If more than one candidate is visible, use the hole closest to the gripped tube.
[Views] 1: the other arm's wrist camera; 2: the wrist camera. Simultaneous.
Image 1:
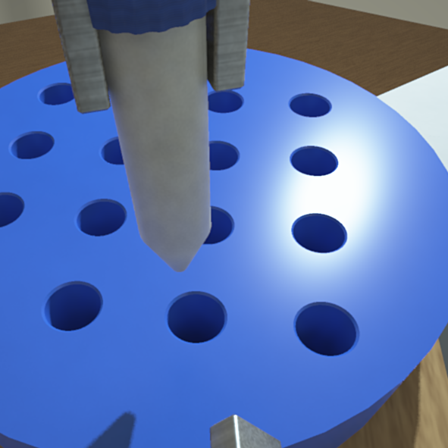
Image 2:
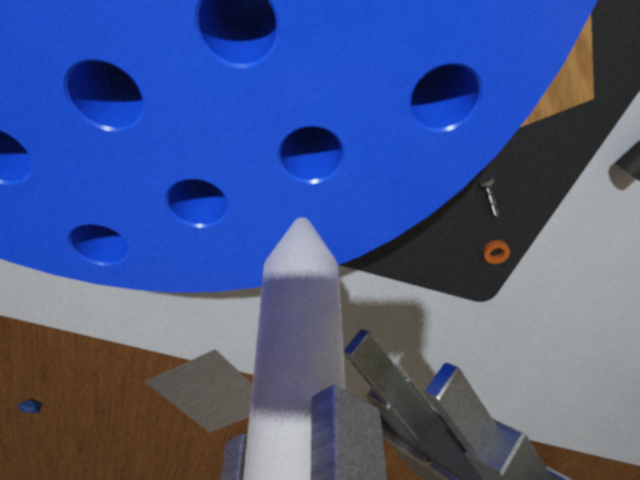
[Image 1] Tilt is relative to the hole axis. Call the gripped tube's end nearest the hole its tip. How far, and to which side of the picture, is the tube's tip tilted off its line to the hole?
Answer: 2.4° to the right
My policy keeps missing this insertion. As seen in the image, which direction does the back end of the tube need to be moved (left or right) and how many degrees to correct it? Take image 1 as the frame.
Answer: Right, 2.4 degrees
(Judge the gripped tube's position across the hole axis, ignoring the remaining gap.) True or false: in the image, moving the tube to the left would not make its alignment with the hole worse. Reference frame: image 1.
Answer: False
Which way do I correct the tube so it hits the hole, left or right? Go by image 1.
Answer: right
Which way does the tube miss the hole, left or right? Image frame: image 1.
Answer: left
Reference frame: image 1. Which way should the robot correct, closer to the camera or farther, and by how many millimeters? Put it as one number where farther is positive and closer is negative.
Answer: +0.9 mm
